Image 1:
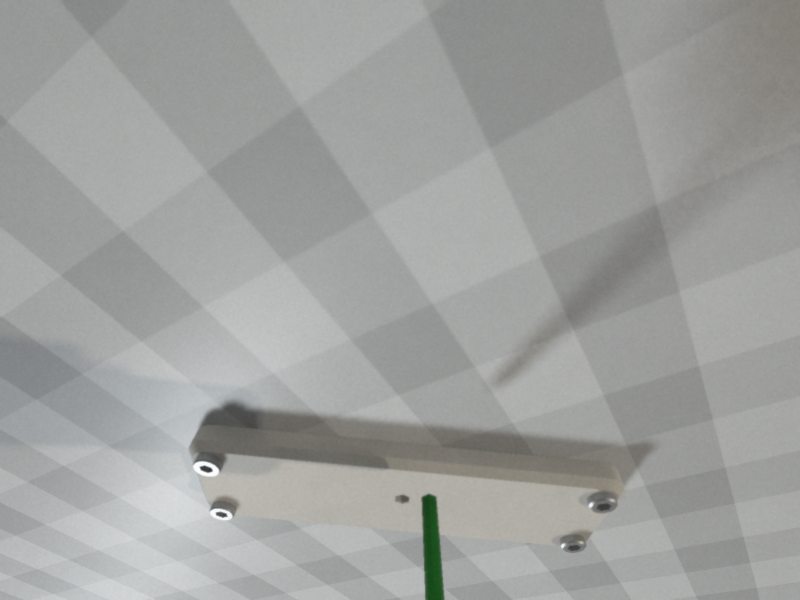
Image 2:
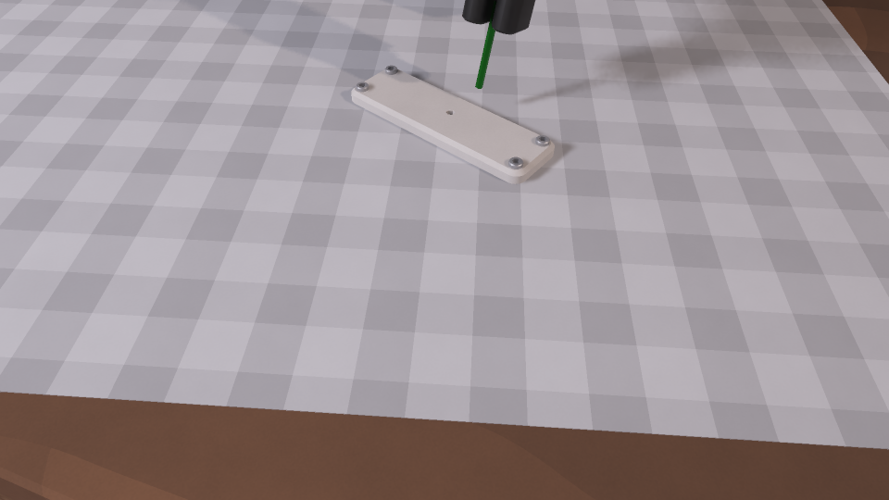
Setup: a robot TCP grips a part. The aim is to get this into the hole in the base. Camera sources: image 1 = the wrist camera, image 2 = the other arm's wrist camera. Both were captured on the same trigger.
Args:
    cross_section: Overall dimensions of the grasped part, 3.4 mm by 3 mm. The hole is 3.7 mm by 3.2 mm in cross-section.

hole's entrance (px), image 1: [402, 499]
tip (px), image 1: [429, 499]
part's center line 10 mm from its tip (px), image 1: [431, 544]
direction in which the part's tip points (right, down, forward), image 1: [0.02, -0.35, 0.93]
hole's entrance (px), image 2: [450, 112]
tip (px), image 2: [478, 87]
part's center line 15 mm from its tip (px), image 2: [485, 55]
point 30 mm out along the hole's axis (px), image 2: [451, 51]
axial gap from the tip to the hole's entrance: 7.5 mm
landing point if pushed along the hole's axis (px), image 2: [477, 101]
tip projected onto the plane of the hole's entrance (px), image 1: [428, 465]
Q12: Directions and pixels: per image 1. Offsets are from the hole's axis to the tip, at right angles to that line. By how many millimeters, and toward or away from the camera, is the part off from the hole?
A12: 14.3 mm toward the camera.
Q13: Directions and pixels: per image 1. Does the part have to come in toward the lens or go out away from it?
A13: out
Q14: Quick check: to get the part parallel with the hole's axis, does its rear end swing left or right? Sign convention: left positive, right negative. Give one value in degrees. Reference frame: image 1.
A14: +2
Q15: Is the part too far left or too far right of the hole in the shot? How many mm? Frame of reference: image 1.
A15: Right, 5.8 mm
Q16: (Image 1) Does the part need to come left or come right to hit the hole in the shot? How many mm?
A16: Left, 5.8 mm
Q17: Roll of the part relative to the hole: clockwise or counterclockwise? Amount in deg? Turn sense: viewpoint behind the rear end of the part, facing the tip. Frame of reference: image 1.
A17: Unclear from this view: probably between 4 degrees counterclockwise and 32 degrees counterclockwise. I'd look again from closer, or from another side.
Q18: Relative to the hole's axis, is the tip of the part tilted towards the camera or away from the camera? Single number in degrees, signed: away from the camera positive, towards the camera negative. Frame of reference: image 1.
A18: +15
